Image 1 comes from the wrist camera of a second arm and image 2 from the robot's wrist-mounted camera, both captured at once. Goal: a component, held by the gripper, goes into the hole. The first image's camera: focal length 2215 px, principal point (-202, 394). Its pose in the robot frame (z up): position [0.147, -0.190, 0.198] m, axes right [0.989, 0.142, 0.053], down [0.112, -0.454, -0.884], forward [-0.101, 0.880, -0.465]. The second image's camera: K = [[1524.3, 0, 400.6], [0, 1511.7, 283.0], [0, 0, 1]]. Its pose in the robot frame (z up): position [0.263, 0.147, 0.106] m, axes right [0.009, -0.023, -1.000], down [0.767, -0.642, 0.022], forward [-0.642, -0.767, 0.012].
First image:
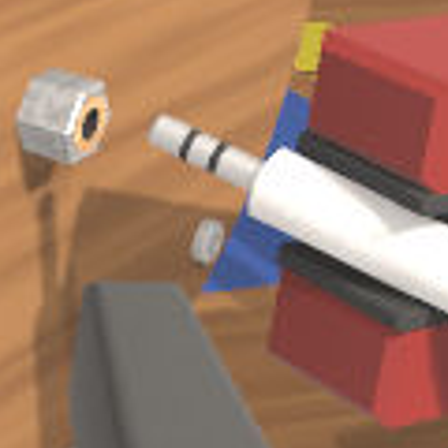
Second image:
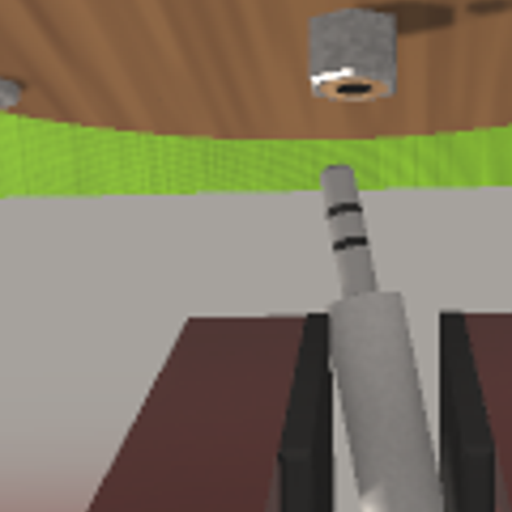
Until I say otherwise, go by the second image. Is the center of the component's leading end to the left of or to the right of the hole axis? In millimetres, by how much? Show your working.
Tip at (335, 168), hole at (354, 88)
Gap along the axis ≈ 8.1 mm
Pushed straight in, it lands at (334, 91)
Its miss has a component of 19.7 px left
Scale that way ≈ 10.02 px/mm
Offset = 19.7 / 10.02 = 2.0 mm
Final answer: 2.0 mm left
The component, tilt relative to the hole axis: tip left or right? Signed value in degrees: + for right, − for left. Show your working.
Tip at (335, 168)
30 mm back along its center line: (394, 463)
If it were straight, that would be at (338, 469)
The difference has a component of 55.8 px right
At about 10.52 px/mm, that's 55.8 / 10.52 = 5.3 mm
Its back end leans asin(5.3 / 30) = 10° that way, so its tip points left
Final answer: -10
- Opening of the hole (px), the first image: (90, 124)
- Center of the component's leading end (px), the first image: (154, 127)
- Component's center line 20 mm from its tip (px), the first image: (317, 206)
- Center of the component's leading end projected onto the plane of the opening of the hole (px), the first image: (89, 108)
